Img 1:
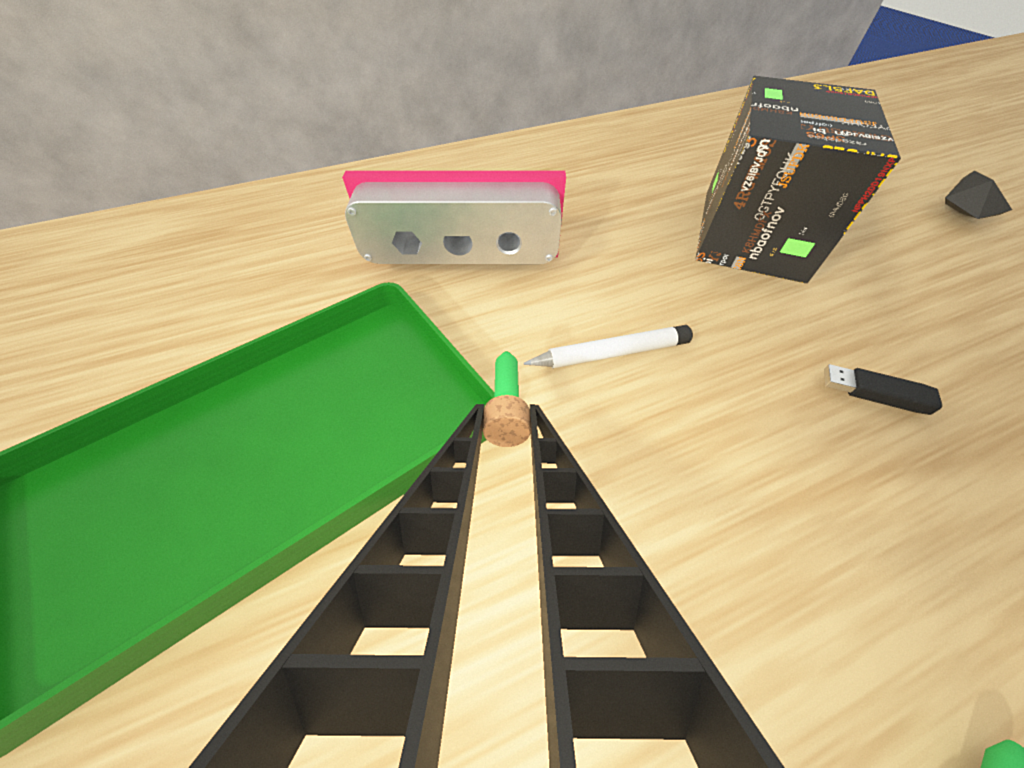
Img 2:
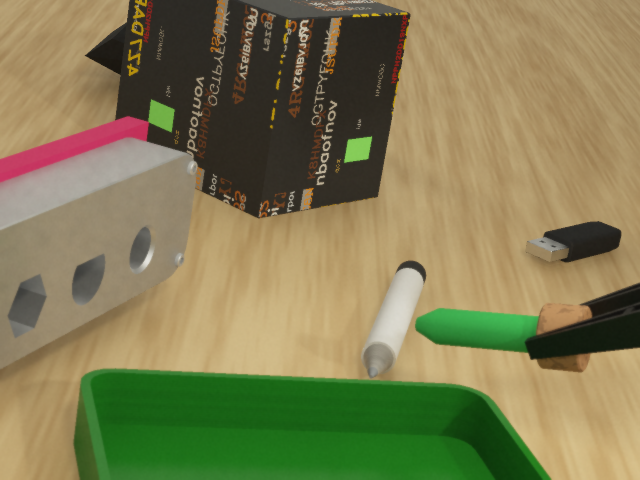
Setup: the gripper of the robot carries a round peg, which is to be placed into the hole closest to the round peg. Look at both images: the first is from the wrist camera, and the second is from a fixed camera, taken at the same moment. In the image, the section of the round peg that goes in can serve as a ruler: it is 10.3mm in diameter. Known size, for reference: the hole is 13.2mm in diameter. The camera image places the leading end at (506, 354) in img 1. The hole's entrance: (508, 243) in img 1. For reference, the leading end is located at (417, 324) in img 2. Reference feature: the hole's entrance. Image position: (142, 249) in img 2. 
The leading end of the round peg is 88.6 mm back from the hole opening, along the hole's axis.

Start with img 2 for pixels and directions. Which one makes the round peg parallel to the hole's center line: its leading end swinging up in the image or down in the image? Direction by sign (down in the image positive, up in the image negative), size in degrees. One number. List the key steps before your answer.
Leading end at (417, 324)
30 mm back along its center line: (521, 333)
If it were straight, that would be at (518, 355)
The difference has a component of 22.0 px up in the image
At about 3.66 px/mm, that's 22.0 / 3.66 = 6.0 mm
Its tail end leans asin(6.0 / 30) = 12° that way, so its leading end points down in the image
=> -12

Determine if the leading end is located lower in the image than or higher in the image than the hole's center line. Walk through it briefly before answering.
Leading end at (417, 324), hole at (142, 249)
Gap along the axis ≈ 88.6 mm
Pushed straight in, it lands at (144, 239)
Its miss has a component of 9.9 px up in the image
Scale that way ≈ 3.33 px/mm
Offset = 9.9 / 3.33 = 3.0 mm
=> Higher
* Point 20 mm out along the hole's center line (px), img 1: (508, 264)
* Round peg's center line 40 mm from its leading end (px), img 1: (506, 417)
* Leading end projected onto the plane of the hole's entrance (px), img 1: (508, 238)

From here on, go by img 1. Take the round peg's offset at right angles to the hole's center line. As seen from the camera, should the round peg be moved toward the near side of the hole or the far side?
far

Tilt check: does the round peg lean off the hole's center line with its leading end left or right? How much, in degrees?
Left, 1°
